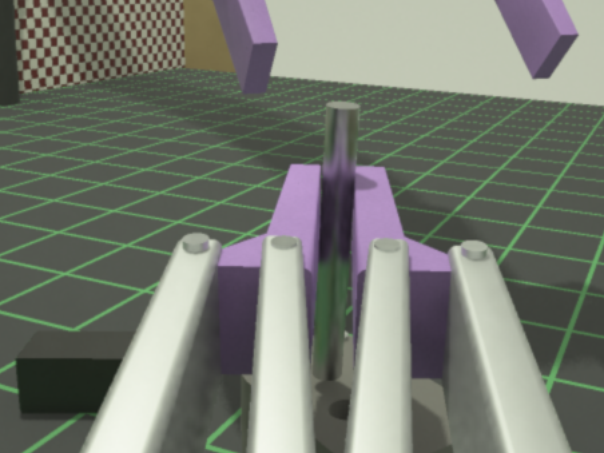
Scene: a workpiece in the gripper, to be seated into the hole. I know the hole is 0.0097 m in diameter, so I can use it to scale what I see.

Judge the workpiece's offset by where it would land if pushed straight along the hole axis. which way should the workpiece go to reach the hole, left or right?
right
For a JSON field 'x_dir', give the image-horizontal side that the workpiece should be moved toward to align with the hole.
right
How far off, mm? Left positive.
5.5 mm
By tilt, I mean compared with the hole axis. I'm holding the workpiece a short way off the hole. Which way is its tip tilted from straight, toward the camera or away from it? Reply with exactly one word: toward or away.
away
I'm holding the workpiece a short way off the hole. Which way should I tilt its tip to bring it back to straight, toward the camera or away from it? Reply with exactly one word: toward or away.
toward
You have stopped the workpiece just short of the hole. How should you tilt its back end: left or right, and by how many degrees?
Left, 2°
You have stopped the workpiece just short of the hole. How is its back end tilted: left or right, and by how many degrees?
Right, 2°
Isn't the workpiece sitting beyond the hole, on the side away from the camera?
Yes
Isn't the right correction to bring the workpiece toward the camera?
Yes
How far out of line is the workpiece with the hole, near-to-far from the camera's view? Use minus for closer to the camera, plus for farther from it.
+10.4 mm
